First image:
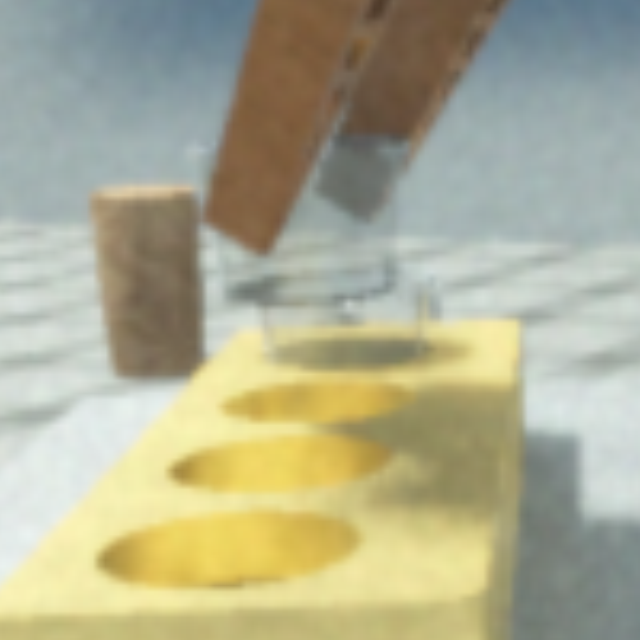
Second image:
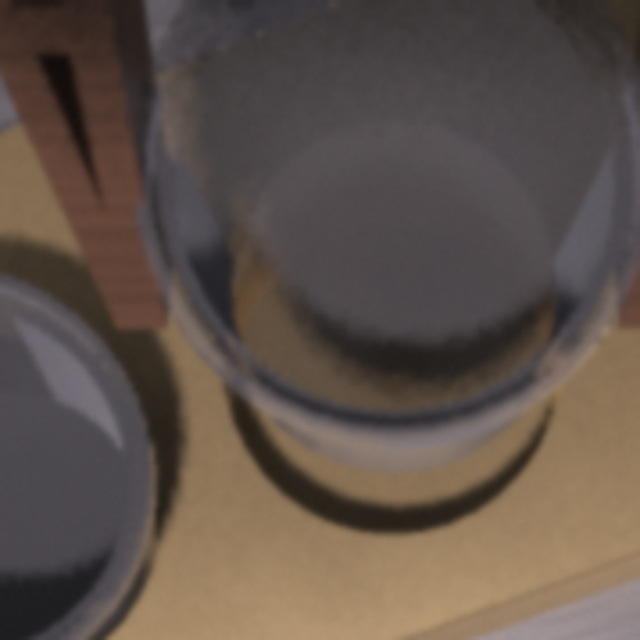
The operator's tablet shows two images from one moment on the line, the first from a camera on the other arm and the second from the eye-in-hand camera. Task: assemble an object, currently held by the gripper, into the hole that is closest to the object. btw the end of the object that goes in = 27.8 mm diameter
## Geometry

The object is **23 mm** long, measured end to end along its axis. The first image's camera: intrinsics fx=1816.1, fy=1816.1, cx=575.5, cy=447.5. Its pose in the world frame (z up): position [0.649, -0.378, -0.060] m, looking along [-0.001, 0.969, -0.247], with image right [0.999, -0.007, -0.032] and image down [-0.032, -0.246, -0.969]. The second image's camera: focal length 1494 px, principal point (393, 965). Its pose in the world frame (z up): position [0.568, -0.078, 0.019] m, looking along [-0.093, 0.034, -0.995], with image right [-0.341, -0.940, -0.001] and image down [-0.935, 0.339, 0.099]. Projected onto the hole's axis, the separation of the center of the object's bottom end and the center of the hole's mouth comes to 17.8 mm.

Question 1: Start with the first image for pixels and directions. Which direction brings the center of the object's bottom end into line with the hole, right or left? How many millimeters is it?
0.2 mm right
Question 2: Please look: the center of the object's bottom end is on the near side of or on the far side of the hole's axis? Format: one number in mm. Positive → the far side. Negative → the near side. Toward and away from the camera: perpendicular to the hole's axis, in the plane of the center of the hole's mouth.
-0.2
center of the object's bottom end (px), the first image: (309, 291)
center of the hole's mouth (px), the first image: (318, 400)
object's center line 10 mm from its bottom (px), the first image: (305, 228)
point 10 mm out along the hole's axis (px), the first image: (313, 339)
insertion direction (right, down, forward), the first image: [0.03, 0.97, 0.25]
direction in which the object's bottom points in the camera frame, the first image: [0.03, 0.97, 0.25]
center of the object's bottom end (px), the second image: (394, 294)
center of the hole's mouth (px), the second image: (392, 360)
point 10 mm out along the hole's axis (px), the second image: (391, 325)
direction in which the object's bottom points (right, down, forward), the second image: [0.00, -0.10, 1.00]
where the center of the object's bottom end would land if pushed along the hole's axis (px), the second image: (394, 361)
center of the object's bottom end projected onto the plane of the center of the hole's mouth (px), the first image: (316, 400)
